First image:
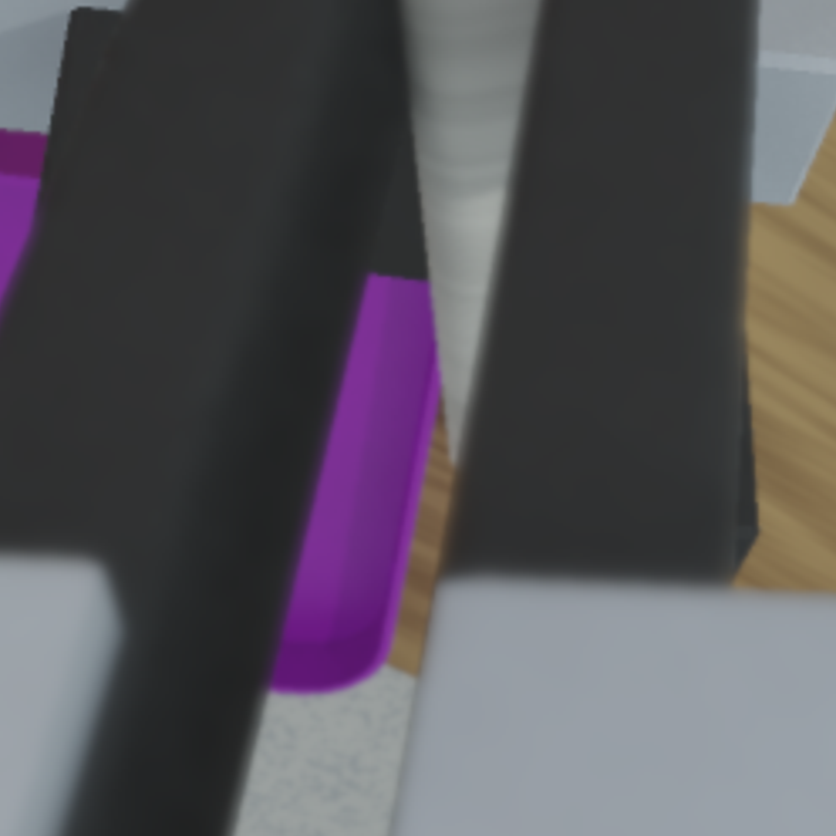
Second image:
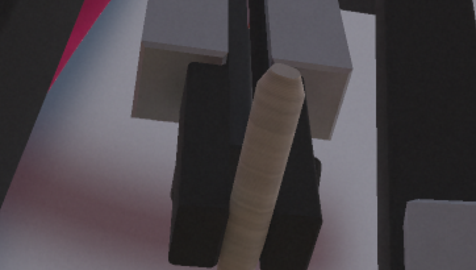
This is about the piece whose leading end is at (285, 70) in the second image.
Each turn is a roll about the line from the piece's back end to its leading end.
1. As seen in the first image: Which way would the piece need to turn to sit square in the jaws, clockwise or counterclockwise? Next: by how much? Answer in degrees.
Clockwise, 22°
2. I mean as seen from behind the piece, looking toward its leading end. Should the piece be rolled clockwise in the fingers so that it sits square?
Yes
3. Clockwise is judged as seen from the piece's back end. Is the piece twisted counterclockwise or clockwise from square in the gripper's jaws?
Counterclockwise
